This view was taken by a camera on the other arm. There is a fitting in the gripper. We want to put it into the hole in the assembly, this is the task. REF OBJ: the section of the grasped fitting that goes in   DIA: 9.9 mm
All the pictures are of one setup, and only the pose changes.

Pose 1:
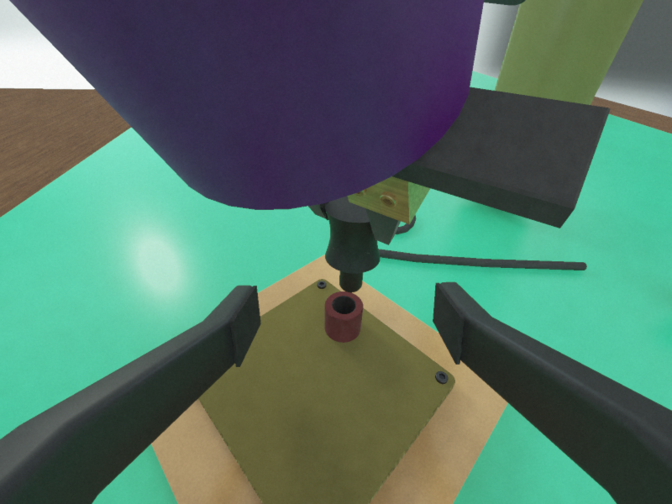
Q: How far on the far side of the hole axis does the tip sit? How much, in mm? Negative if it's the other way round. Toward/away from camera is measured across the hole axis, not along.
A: -4.5

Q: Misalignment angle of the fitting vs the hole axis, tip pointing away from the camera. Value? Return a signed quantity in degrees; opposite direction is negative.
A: -3

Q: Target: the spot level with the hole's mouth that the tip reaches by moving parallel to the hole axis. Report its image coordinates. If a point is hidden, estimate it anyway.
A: (348, 312)

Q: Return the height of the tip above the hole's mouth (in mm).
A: 17.3 mm

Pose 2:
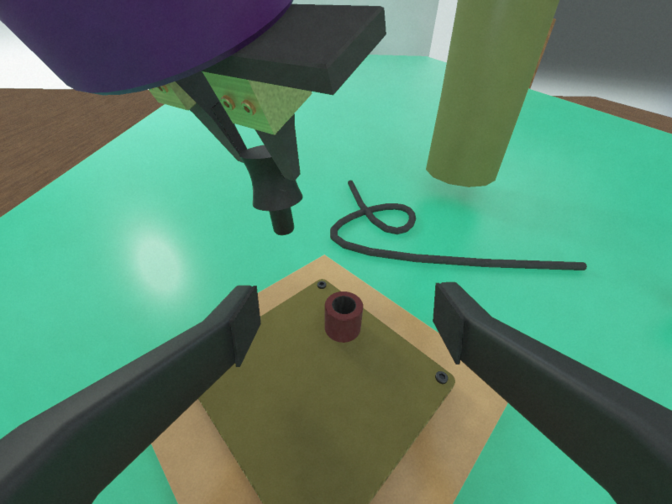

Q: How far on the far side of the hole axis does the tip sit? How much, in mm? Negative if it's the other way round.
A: +21.2

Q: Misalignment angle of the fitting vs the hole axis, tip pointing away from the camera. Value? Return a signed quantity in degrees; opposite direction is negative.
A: -5

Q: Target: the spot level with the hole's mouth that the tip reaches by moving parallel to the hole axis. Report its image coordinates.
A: (288, 276)

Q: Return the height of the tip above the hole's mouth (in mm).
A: 28.8 mm

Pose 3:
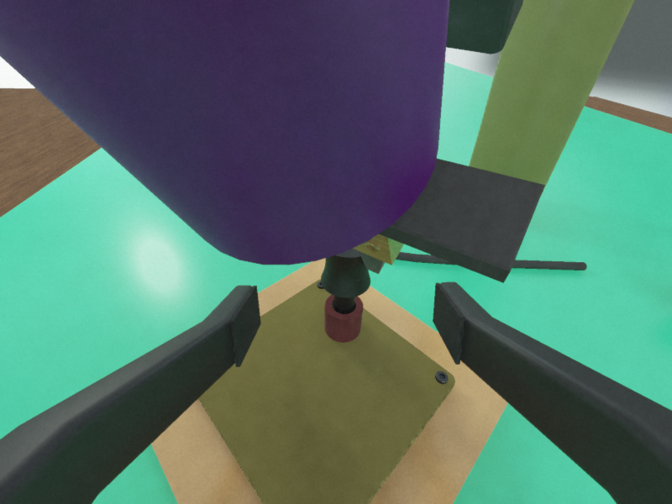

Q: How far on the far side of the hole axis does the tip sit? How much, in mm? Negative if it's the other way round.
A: 0.0

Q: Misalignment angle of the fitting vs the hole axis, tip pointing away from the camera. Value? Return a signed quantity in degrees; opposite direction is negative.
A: 0

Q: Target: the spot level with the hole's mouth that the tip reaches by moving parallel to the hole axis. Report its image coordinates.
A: (344, 304)

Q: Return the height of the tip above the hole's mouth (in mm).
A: 0.9 mm

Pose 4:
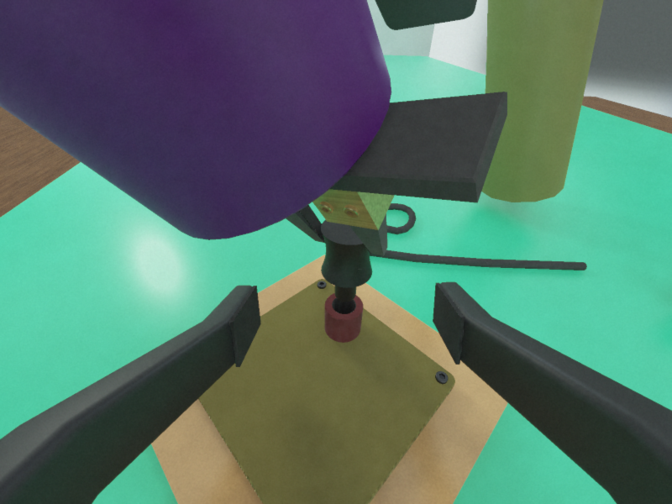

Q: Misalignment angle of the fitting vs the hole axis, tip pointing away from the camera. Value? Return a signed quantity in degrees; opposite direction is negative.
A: 0

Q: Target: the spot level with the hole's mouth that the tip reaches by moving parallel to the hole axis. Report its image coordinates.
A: (344, 304)

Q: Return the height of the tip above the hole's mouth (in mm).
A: 6.6 mm

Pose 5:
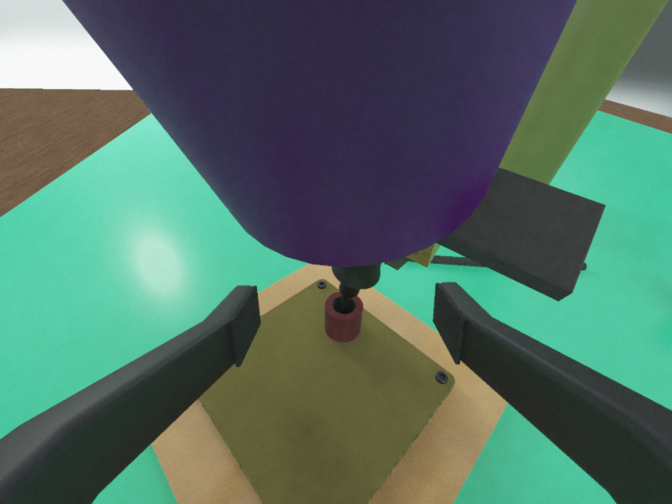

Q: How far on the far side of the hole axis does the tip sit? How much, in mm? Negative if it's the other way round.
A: +4.1

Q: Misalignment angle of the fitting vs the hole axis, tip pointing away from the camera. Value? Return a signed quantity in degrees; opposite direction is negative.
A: +6

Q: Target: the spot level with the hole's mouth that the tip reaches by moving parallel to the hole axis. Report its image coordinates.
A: (347, 298)

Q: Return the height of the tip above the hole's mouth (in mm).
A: 5.4 mm

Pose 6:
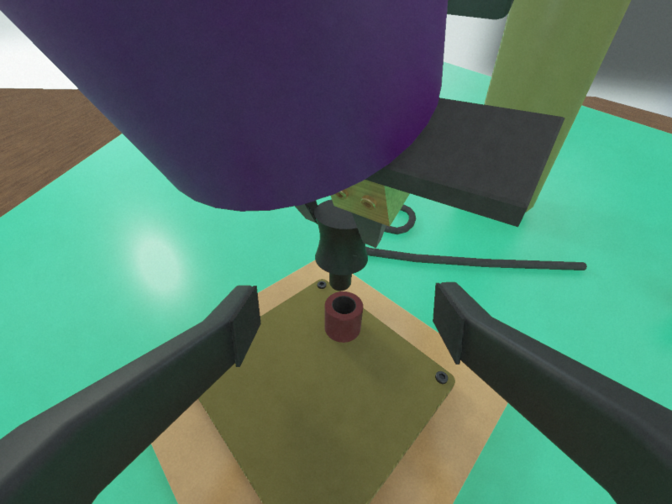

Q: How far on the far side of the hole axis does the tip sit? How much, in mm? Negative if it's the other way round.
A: -0.3

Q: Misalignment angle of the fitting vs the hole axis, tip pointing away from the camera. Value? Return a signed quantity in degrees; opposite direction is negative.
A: 0

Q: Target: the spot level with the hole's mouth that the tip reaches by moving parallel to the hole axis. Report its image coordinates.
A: (339, 304)

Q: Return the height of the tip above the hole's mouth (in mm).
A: 13.8 mm

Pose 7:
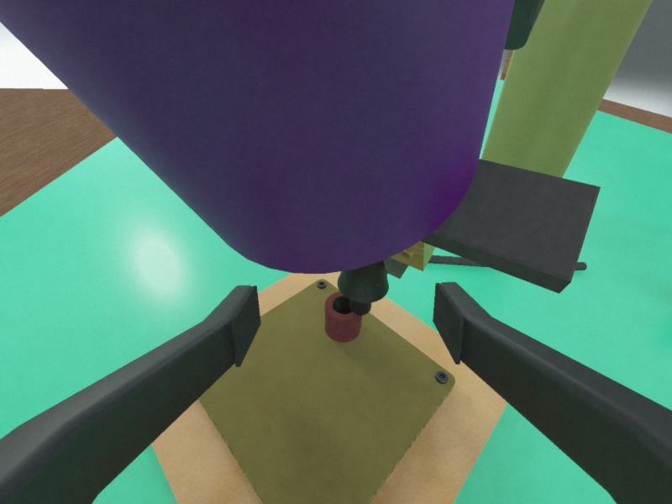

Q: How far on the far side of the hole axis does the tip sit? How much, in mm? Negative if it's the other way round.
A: -3.7

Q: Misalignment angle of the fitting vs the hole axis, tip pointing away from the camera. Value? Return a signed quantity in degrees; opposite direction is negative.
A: 0

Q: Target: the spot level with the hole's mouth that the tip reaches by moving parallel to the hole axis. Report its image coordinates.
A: (359, 312)

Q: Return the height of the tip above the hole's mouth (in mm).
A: 2.8 mm

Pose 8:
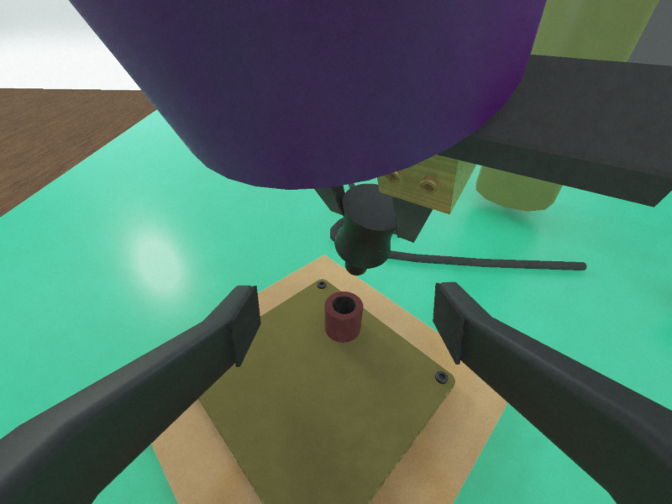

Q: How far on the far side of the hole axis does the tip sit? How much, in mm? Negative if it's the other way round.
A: +0.5

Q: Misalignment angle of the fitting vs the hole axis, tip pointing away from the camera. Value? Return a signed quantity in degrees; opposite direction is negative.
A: +14

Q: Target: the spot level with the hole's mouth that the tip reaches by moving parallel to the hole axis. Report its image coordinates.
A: (352, 304)

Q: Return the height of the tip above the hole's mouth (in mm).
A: 23.8 mm
